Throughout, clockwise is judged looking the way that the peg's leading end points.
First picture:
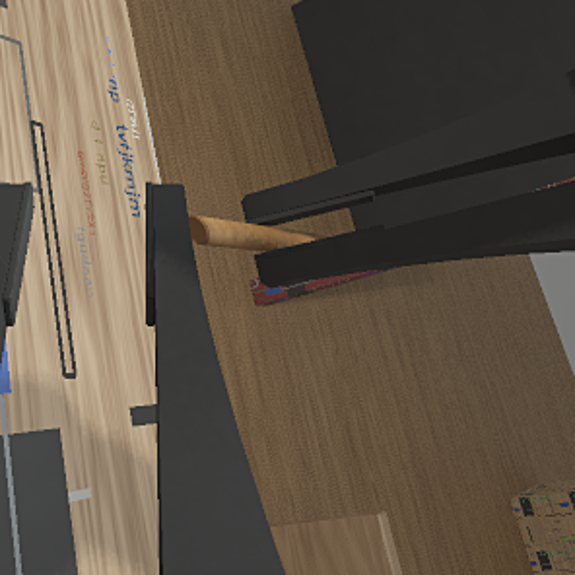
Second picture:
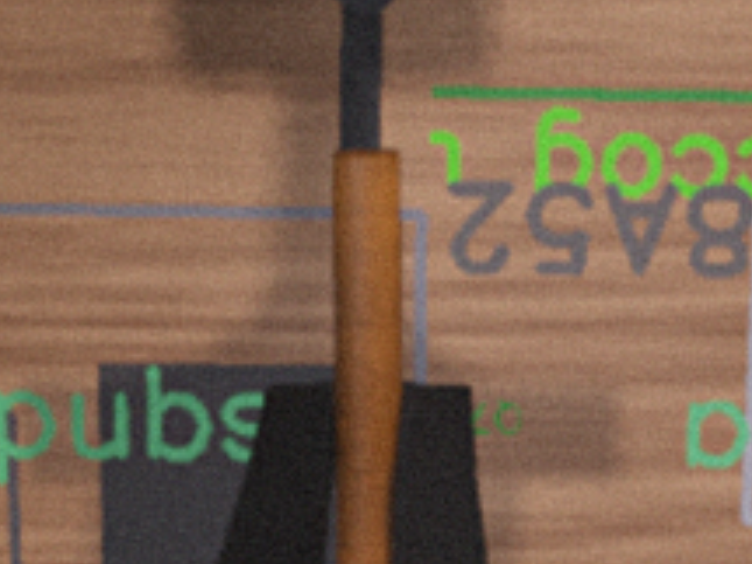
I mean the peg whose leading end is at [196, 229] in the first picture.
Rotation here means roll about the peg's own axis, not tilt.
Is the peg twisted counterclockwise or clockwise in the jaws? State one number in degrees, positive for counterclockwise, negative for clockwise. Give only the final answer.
-29
